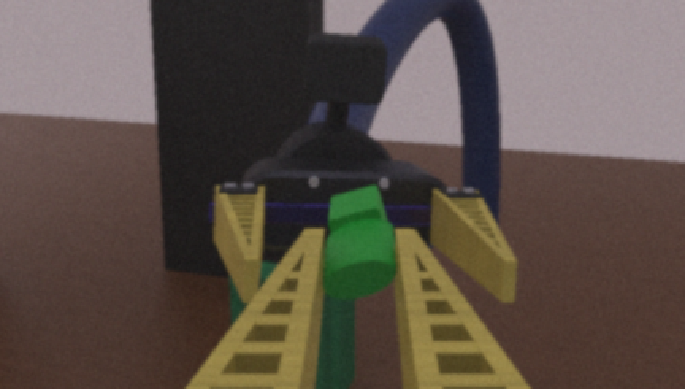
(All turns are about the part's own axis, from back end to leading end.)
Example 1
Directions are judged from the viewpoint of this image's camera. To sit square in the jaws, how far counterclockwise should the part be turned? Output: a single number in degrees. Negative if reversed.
-16
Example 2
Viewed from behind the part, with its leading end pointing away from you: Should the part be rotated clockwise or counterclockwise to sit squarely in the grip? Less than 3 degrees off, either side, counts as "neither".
clockwise
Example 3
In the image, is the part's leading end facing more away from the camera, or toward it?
away
